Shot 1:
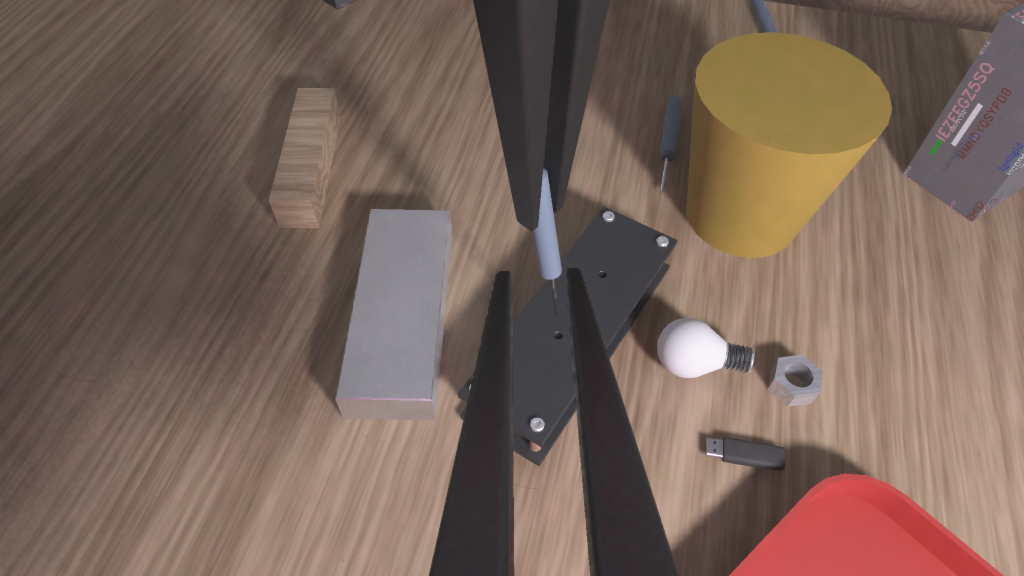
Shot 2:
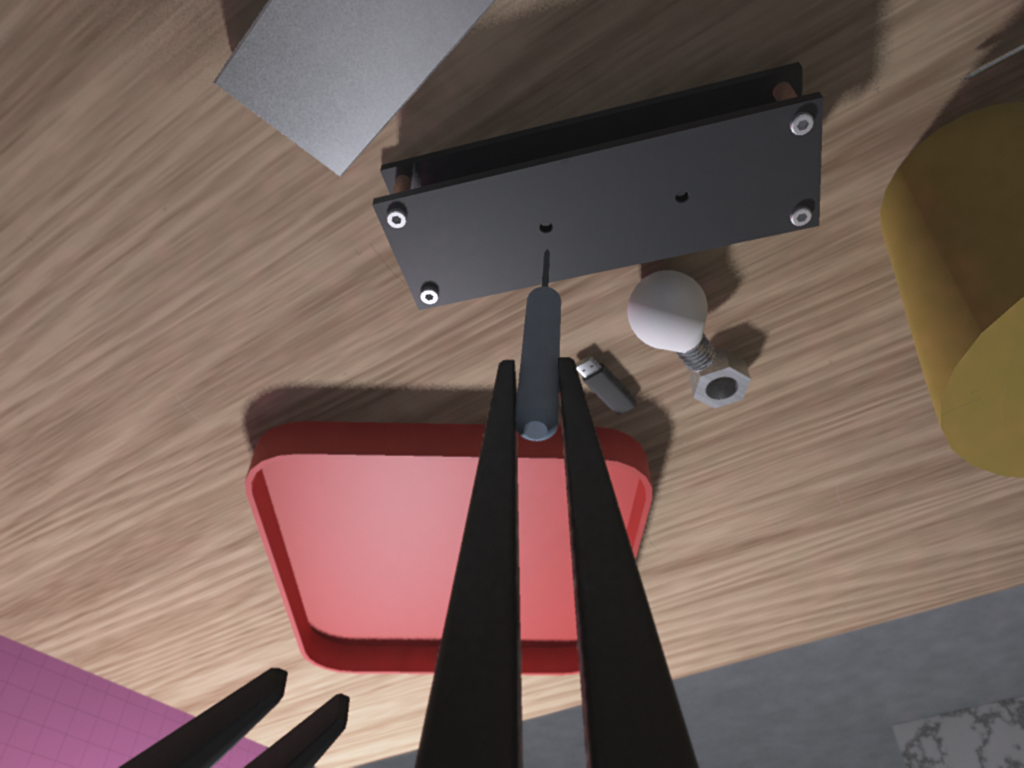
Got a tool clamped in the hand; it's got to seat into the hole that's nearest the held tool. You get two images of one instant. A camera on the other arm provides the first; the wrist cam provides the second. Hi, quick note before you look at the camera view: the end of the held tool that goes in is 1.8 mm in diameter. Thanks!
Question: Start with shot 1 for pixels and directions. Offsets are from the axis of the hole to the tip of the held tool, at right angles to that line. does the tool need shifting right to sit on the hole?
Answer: yes
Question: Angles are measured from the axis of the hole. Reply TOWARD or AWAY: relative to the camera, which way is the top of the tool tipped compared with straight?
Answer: AWAY
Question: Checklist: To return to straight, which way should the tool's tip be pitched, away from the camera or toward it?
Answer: The tip should be pitched 2° away from the camera.
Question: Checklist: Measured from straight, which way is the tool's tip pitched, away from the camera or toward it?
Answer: The tip is pitched 2° toward the camera.
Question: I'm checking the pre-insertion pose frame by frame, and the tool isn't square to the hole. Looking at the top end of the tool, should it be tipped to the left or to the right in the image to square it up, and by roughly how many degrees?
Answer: To the right, about 9°
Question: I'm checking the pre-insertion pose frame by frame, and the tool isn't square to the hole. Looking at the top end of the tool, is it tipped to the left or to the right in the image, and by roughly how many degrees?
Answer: To the left, about 9°
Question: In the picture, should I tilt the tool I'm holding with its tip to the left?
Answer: Yes
